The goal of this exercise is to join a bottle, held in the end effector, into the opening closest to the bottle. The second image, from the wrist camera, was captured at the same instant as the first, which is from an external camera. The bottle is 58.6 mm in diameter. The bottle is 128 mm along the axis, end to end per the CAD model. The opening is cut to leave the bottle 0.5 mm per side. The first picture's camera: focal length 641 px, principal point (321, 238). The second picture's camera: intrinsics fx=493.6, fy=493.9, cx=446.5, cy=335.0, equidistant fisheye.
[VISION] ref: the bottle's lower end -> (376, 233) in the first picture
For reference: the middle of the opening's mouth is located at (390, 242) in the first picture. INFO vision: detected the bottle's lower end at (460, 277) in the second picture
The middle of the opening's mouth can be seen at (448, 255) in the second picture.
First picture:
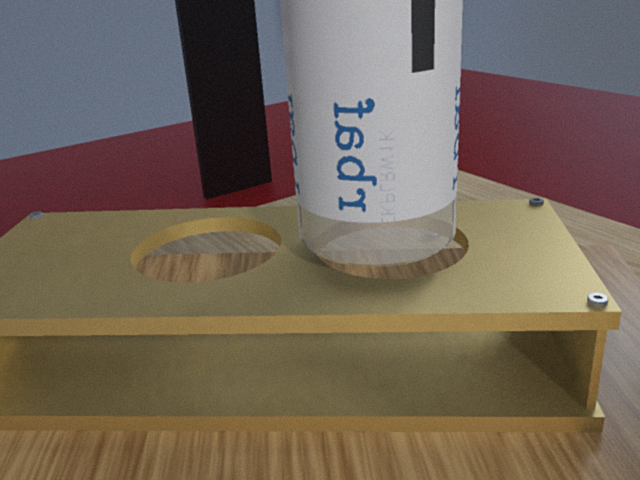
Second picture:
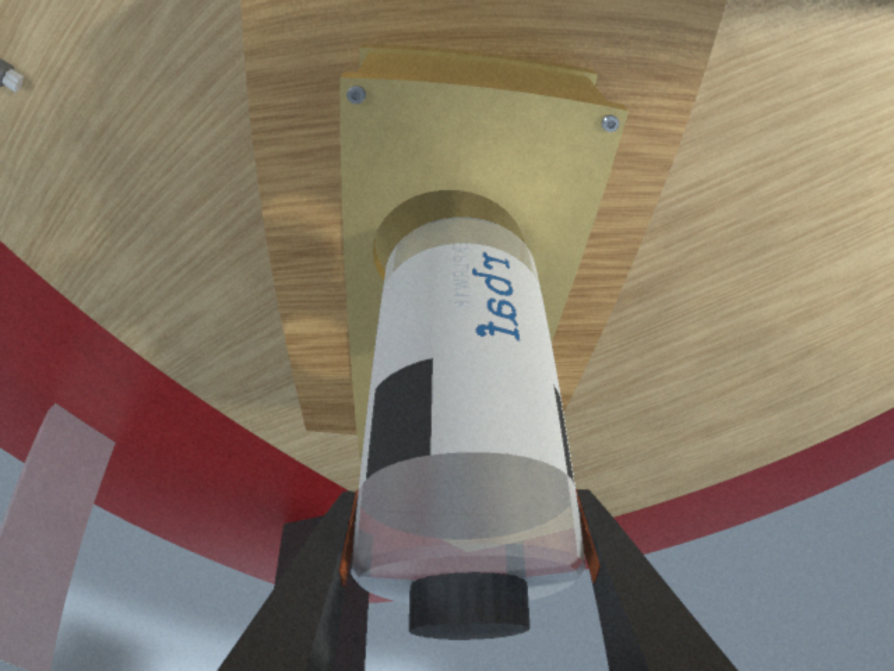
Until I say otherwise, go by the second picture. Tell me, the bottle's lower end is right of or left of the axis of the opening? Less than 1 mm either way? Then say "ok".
right

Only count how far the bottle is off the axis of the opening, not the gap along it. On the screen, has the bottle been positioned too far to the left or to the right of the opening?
It has been positioned too far to the right.

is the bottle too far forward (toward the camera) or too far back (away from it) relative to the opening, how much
too far back, 6.0 mm
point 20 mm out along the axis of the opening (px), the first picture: (390, 194)
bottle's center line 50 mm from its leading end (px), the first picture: (373, 103)
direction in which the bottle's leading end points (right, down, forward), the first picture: [0.06, 0.91, 0.42]
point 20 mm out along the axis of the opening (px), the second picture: (449, 289)
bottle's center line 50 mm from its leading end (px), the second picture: (463, 379)
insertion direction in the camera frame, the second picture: [0.00, -0.73, 0.68]
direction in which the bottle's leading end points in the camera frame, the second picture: [0.00, -0.73, 0.68]
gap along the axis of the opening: 6.2 mm
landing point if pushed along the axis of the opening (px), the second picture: (460, 267)
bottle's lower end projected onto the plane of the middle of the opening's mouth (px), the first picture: (377, 248)
